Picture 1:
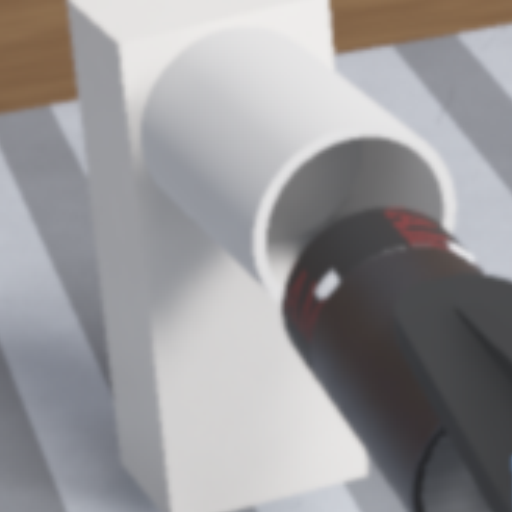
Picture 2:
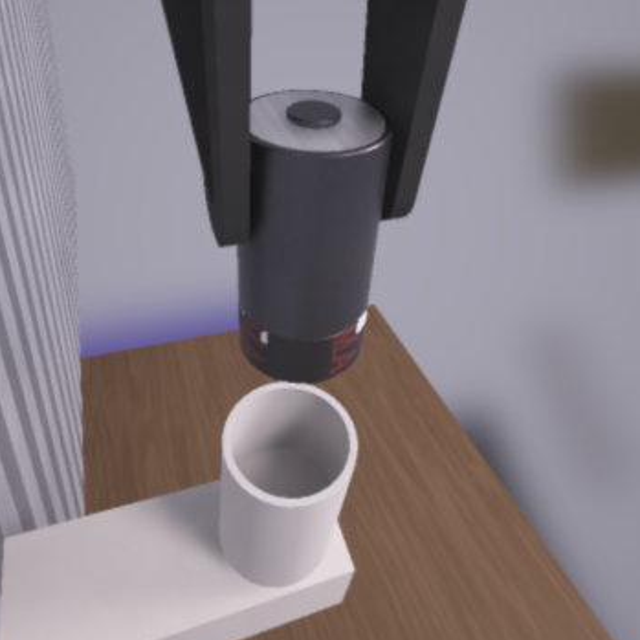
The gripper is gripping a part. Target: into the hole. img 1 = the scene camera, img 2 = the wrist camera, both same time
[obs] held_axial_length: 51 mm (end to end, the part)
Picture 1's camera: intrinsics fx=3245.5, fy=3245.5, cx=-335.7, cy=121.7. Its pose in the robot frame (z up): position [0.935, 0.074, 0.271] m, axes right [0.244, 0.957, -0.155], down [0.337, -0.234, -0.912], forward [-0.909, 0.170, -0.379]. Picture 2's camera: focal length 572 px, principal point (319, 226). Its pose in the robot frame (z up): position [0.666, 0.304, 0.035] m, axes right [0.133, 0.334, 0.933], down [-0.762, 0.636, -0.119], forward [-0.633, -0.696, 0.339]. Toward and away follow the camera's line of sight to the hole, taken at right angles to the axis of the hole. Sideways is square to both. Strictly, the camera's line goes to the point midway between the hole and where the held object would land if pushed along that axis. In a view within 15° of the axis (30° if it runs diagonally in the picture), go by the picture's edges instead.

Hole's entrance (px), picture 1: (355, 226)
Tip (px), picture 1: (373, 293)
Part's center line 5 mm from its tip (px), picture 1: (386, 310)
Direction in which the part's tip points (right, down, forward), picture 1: [-0.14, -0.40, 0.91]
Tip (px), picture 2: (301, 336)
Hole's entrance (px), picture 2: (290, 438)
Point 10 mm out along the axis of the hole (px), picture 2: (295, 413)
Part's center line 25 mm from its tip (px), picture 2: (306, 241)
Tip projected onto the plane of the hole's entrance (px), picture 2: (289, 404)
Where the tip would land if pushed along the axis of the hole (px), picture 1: (298, 224)
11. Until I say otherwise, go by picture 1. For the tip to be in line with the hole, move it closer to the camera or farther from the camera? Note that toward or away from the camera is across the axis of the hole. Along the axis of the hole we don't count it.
Farther
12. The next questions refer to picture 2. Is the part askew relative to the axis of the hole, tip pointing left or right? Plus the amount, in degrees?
4° right
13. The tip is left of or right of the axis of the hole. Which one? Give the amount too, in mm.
2 mm left
